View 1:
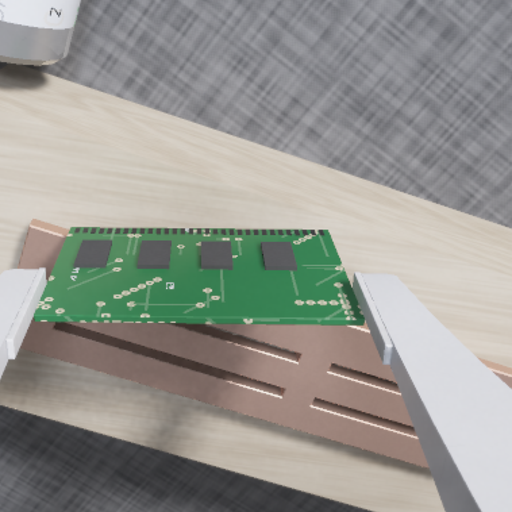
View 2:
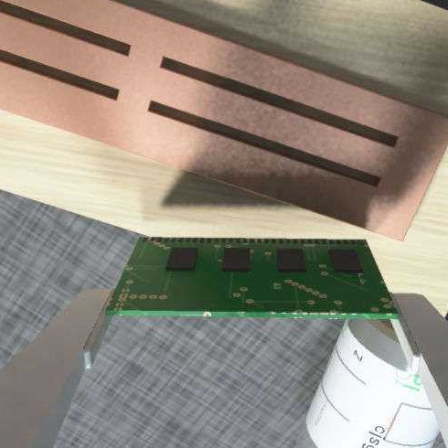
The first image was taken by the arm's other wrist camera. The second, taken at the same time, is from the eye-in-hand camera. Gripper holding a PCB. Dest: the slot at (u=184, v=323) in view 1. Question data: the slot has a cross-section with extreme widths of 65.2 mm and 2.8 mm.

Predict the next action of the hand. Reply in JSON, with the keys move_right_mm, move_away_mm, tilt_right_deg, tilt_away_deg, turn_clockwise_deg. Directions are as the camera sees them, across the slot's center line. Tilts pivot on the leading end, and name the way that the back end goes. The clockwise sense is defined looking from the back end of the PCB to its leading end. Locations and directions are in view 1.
{"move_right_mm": -2.9, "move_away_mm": 27.3, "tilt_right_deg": 0, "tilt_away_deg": 0, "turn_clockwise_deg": 18}
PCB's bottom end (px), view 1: (199, 230)
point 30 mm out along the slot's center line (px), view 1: (181, 392)
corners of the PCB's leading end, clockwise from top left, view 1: (75, 226), (323, 229), (323, 235), (75, 232)
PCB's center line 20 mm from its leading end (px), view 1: (198, 266)
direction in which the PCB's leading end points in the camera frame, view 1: [0.02, -0.37, 0.93]
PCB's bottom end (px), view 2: (252, 240)
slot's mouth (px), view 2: (266, 145)
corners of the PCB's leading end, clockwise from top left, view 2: (143, 236), (361, 238), (361, 244), (143, 241)
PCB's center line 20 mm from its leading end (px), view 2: (251, 269)
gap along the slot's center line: 1.1 mm
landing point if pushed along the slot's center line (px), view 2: (252, 238)
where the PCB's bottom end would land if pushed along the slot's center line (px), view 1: (199, 229)
